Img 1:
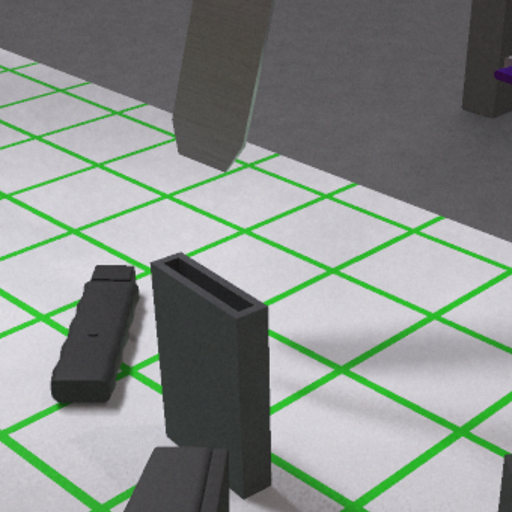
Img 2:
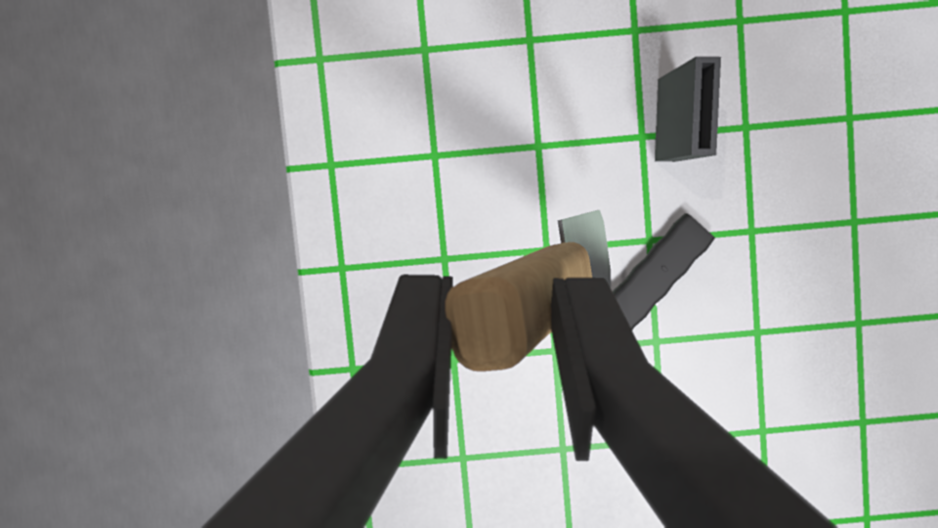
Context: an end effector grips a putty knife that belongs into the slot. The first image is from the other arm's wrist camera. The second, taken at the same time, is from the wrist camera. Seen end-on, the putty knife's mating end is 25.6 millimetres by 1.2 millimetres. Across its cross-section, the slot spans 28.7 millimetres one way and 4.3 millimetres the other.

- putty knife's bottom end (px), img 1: [202, 163]
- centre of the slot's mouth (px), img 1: [207, 283]
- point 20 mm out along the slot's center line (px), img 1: [202, 198]
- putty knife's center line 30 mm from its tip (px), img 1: [224, 45]
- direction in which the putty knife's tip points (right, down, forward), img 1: [-0.23, 0.89, 0.39]
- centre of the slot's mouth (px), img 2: [706, 106]
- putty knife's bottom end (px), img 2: [606, 246]
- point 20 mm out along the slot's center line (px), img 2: [727, 98]
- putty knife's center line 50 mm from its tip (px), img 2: [583, 261]
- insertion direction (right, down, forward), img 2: [-0.01, -0.09, 1.00]
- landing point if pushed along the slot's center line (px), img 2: [604, 245]
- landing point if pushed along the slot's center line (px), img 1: [203, 179]
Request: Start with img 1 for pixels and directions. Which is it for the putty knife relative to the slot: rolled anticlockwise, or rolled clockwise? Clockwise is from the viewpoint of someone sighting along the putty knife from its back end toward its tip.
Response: anticlockwise
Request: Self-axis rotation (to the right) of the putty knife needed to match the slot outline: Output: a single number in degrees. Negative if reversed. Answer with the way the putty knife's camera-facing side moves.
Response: -10
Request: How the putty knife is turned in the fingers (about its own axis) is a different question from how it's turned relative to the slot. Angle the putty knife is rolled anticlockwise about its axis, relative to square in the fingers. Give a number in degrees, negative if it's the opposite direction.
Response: 11
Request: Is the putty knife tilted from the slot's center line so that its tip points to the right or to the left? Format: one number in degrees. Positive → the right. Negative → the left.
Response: -14
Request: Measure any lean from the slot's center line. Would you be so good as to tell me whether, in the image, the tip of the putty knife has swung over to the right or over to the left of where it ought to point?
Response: It has swung 14° over to the left.
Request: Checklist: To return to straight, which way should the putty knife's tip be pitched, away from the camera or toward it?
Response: The tip should be pitched 12° away from the camera.
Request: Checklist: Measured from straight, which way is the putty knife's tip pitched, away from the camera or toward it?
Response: The tip is pitched 12° toward the camera.
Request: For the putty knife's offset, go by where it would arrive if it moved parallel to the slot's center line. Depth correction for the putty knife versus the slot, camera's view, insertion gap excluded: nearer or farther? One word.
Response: nearer
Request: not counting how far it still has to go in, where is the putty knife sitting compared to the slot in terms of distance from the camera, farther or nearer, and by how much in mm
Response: farther, 58.1 mm
